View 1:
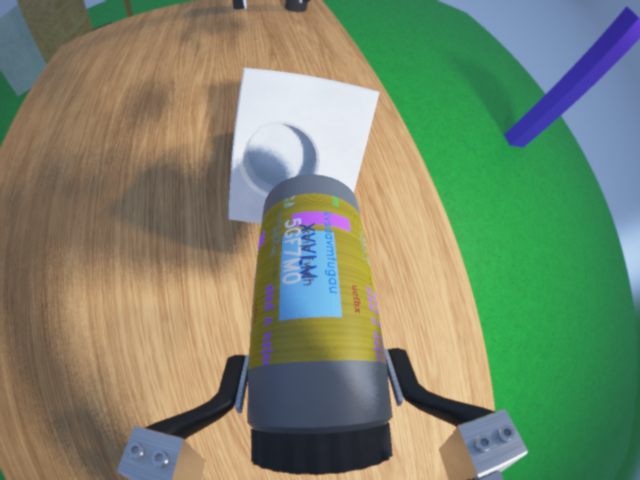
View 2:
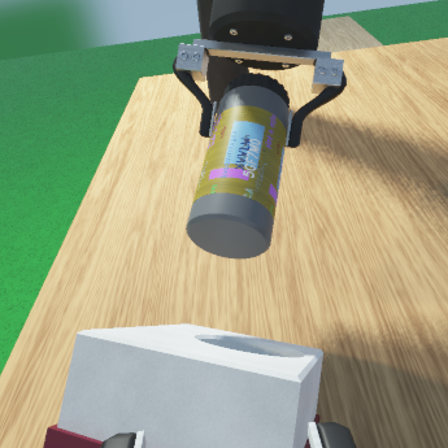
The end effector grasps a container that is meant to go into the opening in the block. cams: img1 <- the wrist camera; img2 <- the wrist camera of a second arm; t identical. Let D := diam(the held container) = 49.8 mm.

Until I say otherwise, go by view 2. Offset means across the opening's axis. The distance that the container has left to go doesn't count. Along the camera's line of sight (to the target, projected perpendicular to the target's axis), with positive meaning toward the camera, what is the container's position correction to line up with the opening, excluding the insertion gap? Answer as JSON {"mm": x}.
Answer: {"mm": 15}
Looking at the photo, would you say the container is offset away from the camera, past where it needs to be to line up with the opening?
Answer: Yes
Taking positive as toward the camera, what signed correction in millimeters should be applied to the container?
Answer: +15 mm
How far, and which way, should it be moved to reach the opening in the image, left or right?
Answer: 21 mm right
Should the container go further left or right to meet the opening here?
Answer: right
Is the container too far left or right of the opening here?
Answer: left
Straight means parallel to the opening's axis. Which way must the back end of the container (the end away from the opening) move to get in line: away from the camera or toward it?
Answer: Toward it
